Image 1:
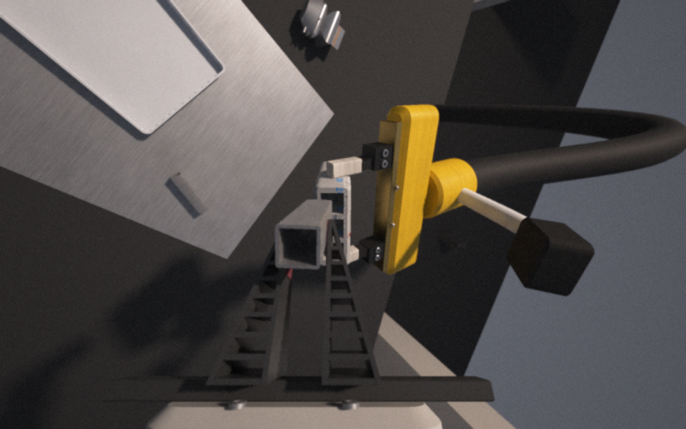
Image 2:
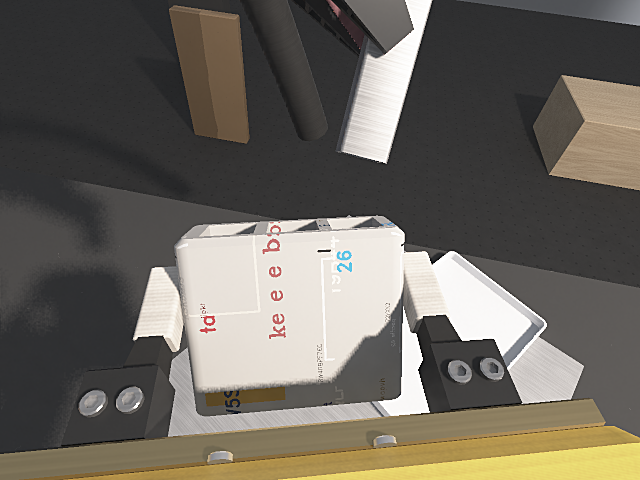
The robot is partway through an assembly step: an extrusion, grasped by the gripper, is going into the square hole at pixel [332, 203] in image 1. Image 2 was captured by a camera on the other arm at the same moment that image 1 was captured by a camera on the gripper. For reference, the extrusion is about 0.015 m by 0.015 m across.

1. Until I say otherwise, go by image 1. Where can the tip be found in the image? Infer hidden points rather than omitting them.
(318, 212)
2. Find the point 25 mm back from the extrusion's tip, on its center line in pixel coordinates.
(313, 221)
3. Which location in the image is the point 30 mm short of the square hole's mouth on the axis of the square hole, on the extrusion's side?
(330, 226)
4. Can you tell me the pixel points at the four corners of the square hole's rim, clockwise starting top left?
(320, 193), (343, 193), (343, 214), (321, 214)
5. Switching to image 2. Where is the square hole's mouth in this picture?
(353, 222)
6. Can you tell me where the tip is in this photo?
(359, 157)
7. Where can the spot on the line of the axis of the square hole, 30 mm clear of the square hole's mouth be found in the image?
(352, 122)
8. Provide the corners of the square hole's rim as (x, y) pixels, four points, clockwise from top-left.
(326, 219), (372, 217), (384, 226), (332, 229)
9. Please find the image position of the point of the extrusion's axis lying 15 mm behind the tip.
(372, 109)
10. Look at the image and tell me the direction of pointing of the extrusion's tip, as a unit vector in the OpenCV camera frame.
[-0.24, 0.95, 0.20]
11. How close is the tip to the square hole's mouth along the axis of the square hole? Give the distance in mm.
19.8 mm
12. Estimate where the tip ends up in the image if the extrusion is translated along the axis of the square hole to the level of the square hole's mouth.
(360, 218)
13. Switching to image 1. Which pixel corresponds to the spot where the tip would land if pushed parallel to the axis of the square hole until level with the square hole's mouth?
(321, 199)
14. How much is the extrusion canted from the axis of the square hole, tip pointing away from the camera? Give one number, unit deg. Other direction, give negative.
+16
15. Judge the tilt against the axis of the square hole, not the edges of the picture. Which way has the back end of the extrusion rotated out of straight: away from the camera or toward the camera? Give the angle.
Toward the camera, 16°
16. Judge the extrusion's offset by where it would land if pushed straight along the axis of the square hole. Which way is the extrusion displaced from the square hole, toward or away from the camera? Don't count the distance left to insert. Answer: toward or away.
toward
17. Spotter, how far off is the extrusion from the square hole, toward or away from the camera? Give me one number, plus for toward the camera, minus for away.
+2.3 mm
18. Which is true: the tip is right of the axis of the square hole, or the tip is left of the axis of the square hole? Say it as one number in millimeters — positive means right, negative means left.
-7.4
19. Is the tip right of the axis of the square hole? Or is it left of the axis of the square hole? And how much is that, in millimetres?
7.4 mm left
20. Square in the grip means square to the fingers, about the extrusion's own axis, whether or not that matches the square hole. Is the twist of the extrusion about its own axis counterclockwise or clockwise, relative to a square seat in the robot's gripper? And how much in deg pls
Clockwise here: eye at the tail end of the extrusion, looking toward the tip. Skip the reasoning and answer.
2° clockwise
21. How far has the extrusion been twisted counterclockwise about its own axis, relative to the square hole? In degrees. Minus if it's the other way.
-2
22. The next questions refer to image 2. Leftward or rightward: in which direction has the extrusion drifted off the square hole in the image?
Rightward
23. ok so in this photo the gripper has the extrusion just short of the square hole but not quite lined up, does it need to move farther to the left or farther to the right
farther to the left
